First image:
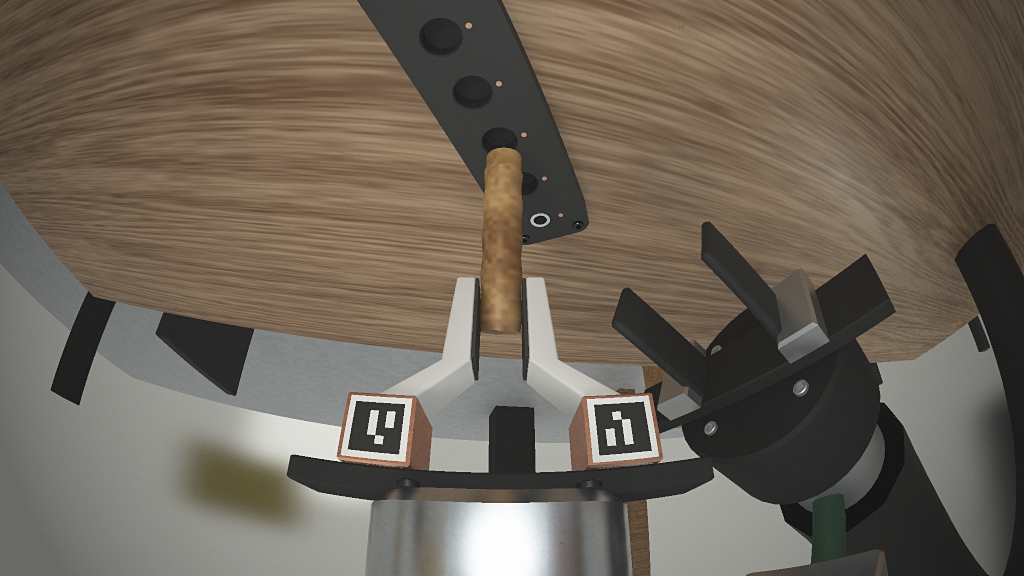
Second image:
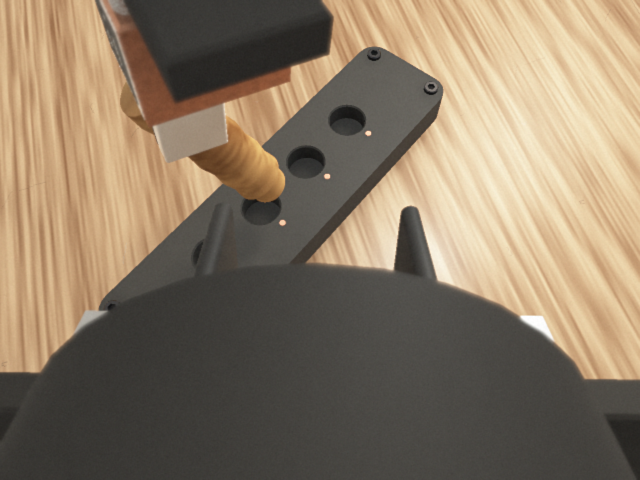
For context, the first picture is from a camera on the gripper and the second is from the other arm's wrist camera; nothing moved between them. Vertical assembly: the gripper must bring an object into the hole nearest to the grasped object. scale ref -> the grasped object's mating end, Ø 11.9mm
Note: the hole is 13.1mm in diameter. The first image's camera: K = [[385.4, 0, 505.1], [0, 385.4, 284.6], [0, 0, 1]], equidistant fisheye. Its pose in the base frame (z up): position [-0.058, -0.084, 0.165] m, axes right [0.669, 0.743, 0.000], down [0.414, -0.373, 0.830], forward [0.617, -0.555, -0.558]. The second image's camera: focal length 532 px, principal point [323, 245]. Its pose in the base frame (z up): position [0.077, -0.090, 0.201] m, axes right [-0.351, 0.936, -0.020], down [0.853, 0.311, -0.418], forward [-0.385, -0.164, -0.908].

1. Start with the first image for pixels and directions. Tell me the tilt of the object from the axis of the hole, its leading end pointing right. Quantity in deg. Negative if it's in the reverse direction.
1

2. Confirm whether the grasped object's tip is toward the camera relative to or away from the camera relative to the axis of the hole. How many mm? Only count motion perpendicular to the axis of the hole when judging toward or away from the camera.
toward, 3.8 mm

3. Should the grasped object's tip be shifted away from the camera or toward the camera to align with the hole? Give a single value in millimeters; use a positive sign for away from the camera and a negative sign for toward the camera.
3.8

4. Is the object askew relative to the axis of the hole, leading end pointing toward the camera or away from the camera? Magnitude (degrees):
toward, 21°

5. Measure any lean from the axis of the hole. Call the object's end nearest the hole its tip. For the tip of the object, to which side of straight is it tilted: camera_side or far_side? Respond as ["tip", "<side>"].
["tip", "camera_side"]

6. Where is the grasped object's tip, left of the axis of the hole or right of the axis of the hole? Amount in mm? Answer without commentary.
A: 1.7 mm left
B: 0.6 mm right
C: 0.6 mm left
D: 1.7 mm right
D

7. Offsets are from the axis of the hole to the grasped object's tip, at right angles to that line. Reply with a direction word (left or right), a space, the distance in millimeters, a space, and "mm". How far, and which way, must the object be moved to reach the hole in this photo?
left 1.7 mm
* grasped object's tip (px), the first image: [504, 156]
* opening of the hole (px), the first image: [499, 142]
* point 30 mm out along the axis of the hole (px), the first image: [498, 195]
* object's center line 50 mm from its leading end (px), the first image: [501, 300]
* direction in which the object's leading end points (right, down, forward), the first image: [0.02, -0.98, 0.22]
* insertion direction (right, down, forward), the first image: [0.00, -0.83, 0.56]
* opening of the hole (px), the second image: [260, 206]
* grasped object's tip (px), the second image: [268, 184]
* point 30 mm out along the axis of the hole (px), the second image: [247, 156]
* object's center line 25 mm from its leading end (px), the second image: [228, 153]
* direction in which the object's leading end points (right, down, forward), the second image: [0.35, 0.25, 0.90]
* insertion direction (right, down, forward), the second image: [0.02, 0.42, 0.91]
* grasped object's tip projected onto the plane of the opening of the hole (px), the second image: [273, 206]
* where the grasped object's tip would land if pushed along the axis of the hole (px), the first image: [504, 134]
